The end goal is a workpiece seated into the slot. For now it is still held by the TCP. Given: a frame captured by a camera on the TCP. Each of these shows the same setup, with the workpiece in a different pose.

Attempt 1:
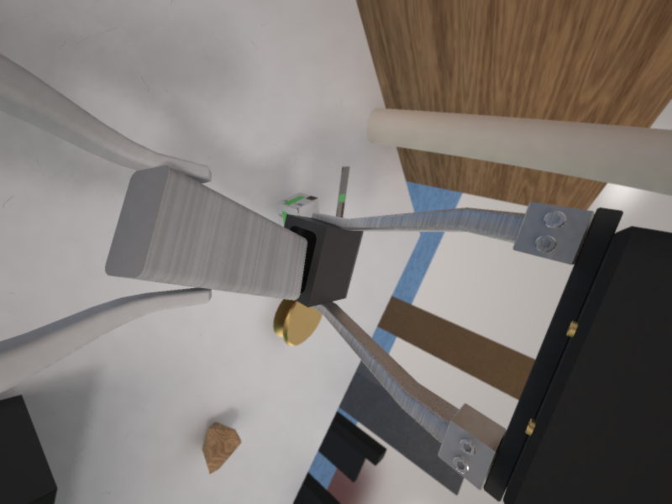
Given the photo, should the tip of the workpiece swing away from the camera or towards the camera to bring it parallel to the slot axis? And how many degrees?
towards, 11°
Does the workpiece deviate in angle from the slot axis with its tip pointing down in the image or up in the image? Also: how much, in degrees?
down, 13°
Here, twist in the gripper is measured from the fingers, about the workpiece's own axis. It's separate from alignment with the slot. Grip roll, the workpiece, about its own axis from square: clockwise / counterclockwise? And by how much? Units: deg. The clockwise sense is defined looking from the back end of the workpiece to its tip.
clockwise, 1°
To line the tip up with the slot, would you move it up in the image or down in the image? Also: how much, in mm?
up, 4 mm
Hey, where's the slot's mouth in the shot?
(296, 259)
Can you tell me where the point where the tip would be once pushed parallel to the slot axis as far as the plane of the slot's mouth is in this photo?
(298, 267)

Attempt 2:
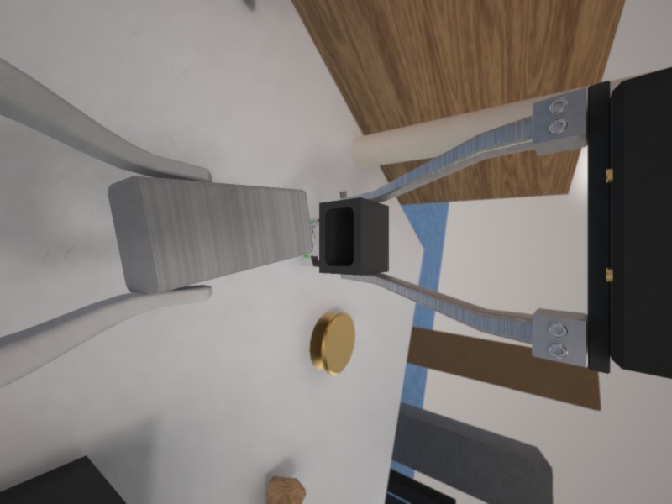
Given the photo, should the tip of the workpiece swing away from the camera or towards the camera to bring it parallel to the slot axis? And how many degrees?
towards, 8°
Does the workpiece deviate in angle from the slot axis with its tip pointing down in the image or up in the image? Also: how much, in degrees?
up, 7°
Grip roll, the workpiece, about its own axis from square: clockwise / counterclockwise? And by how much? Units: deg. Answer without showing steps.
counterclockwise, 3°
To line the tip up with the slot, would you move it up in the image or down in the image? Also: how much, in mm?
down, 5 mm
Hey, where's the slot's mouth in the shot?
(338, 237)
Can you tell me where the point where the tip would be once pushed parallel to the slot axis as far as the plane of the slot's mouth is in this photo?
(329, 227)

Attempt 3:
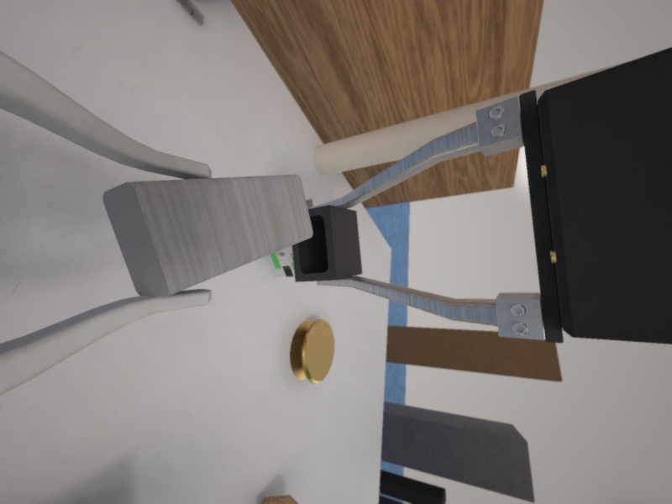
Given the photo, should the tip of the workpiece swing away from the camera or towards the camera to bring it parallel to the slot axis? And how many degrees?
towards, 2°
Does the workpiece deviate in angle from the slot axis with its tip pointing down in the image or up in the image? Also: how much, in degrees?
up, 13°
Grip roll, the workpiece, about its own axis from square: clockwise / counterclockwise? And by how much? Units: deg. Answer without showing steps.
counterclockwise, 5°
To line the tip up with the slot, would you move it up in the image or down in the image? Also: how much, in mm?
down, 20 mm
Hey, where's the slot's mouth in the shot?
(311, 245)
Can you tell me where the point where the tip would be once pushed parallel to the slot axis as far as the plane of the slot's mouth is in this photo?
(318, 213)
